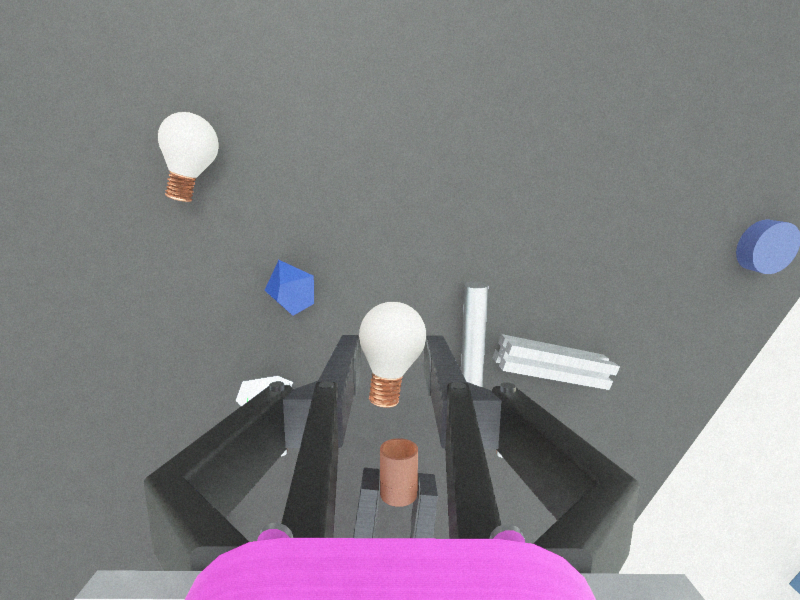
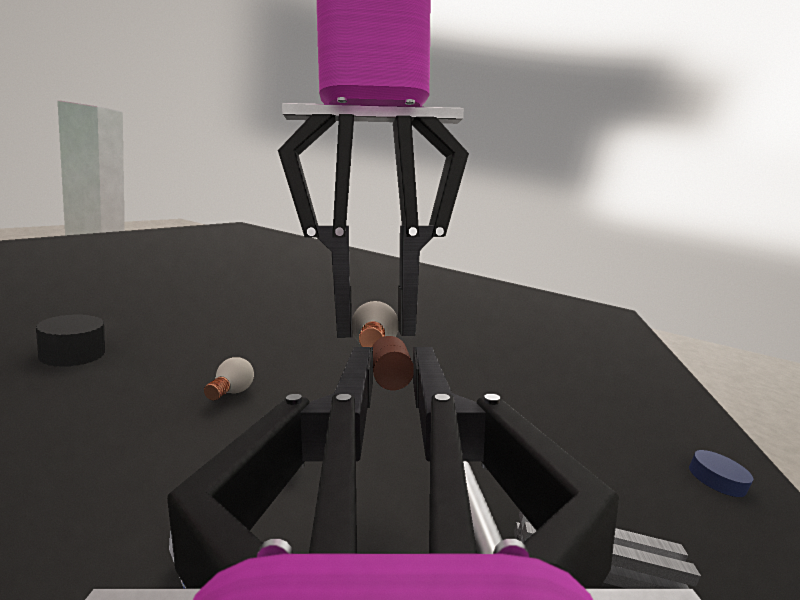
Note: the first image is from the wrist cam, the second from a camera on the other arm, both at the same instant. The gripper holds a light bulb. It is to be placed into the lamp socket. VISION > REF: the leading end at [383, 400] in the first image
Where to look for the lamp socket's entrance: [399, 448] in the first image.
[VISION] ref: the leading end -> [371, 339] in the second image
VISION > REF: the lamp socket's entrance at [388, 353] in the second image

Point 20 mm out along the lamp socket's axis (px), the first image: [399, 409]
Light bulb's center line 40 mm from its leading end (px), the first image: [395, 316]
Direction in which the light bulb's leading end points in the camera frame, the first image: [-0.13, 0.97, 0.22]
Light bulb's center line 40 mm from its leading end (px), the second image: [375, 321]
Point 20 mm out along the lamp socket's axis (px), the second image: [385, 341]
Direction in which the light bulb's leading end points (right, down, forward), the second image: [-0.02, 0.19, -0.98]
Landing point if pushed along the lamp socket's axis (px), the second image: [374, 354]
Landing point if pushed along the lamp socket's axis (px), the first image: [383, 448]
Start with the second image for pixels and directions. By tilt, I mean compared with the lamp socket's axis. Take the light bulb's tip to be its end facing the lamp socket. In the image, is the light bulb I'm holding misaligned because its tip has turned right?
No
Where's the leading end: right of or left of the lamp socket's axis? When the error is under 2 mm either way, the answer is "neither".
Left
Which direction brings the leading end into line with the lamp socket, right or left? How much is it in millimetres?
Right, 7 mm
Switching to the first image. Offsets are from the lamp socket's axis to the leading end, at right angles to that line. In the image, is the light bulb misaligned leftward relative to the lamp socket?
Yes
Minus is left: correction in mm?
7 mm
